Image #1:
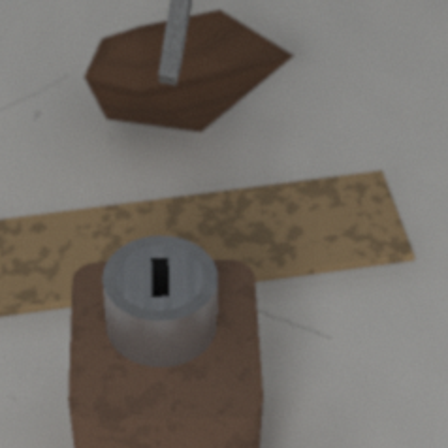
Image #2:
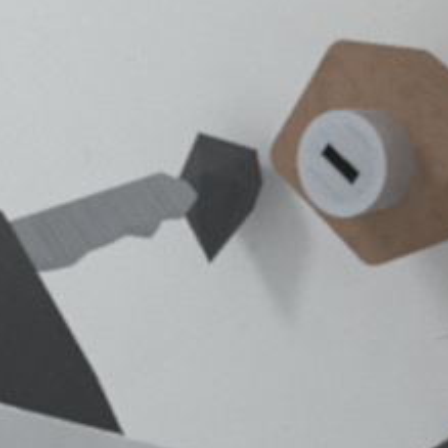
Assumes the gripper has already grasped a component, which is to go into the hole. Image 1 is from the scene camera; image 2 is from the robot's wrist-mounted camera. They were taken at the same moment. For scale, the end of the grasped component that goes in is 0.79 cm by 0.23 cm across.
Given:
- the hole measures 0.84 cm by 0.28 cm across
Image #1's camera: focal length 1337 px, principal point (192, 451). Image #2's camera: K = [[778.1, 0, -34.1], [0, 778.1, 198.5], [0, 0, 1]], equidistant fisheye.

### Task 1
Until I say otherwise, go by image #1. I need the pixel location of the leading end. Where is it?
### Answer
(169, 78)
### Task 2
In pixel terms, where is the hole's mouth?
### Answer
(160, 277)
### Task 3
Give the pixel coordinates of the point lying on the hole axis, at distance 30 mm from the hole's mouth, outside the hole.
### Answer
(156, 131)
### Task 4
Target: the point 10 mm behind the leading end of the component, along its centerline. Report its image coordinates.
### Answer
(179, 13)
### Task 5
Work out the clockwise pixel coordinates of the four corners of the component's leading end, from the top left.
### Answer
(162, 72), (178, 75), (176, 85), (159, 82)
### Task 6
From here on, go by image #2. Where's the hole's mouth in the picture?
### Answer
(340, 163)
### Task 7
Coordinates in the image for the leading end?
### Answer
(188, 193)
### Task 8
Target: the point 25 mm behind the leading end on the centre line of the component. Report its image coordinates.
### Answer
(42, 245)
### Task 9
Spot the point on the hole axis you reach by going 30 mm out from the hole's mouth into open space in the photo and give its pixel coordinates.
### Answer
(234, 176)
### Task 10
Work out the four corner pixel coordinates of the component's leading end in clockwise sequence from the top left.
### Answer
(187, 181), (197, 195), (189, 205), (180, 191)
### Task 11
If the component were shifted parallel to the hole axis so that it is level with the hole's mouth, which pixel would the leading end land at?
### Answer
(335, 172)
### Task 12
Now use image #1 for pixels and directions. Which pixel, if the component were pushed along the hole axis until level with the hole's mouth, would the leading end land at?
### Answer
(172, 276)
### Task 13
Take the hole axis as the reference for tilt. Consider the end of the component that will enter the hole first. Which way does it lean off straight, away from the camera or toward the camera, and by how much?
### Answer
Toward the camera, 4°
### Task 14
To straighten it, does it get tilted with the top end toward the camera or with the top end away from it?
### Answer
Top toward
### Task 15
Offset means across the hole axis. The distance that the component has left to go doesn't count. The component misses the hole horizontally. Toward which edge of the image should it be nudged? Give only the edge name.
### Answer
left
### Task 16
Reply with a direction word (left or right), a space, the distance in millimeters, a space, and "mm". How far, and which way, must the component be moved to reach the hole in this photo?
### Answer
left 1.9 mm
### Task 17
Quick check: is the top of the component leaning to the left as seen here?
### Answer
No.
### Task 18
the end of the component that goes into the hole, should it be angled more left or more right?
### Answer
right
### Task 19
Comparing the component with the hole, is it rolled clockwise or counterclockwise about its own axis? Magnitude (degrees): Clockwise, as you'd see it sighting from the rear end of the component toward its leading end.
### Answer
Clockwise, 11 deg
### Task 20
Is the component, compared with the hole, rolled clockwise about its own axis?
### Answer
Yes
